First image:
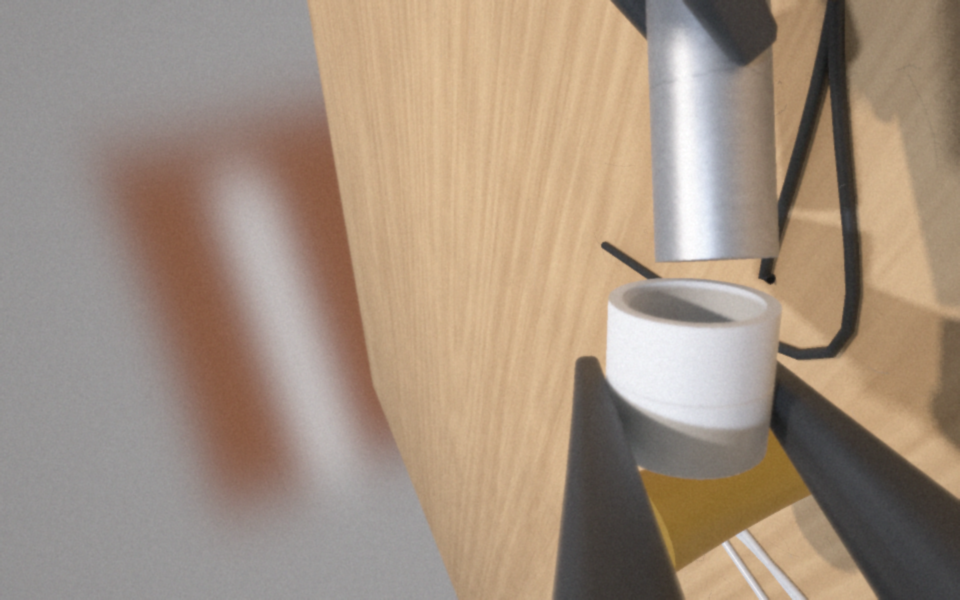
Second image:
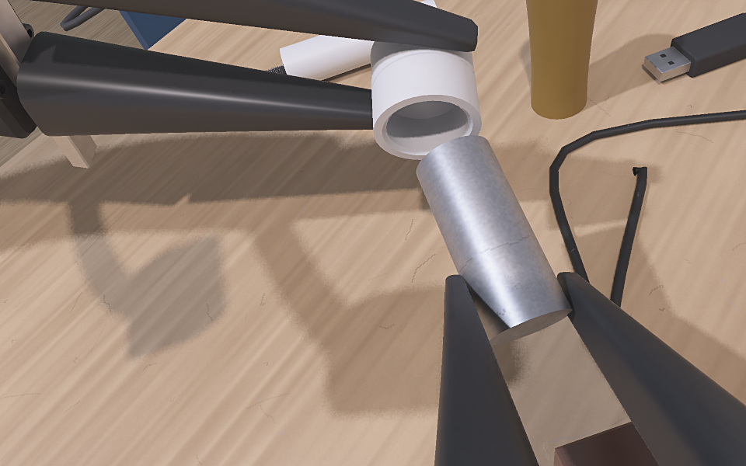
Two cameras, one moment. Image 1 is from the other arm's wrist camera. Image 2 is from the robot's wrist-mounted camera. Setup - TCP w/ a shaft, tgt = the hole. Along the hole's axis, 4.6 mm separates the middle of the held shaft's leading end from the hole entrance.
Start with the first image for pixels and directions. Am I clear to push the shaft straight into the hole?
Not yet. Tilt the shaft's tail end 6° to the right and 15° nearer to the camera, pivoting on its leading end. Move the shaft 3 mm to the left and 8 mm nearer to the camera. Then guide it straight in.
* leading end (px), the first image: [715, 259]
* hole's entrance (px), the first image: [692, 300]
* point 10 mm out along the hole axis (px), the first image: [697, 236]
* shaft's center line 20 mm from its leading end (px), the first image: [711, 136]
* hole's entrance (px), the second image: [427, 130]
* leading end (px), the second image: [452, 159]
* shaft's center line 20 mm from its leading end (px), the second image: [484, 230]
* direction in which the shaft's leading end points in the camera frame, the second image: [-0.31, -0.86, 0.40]
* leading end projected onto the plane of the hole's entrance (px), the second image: [450, 144]
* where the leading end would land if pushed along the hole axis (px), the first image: [713, 286]
